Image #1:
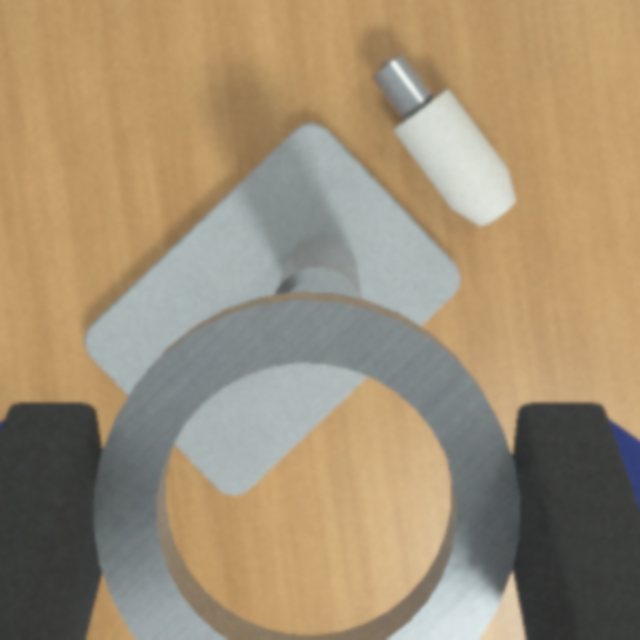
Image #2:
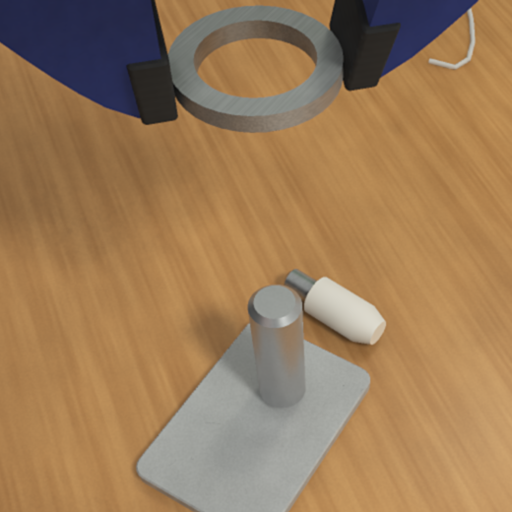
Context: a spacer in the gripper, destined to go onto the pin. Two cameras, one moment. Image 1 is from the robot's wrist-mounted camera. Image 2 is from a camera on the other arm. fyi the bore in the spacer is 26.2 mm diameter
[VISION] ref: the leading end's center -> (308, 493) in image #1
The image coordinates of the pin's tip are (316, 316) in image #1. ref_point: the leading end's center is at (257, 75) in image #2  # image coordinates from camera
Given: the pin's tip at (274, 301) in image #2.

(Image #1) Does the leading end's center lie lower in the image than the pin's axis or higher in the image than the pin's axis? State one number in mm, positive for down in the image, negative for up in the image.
-0.1
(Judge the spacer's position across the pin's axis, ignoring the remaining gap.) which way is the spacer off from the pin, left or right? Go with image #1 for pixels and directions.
right
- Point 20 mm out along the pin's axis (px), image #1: (314, 342)
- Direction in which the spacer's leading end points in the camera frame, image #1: [0.01, -0.01, 1.00]
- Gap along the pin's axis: 80.3 mm
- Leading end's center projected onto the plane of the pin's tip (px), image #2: (277, 301)
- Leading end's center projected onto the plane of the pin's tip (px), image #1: (322, 315)
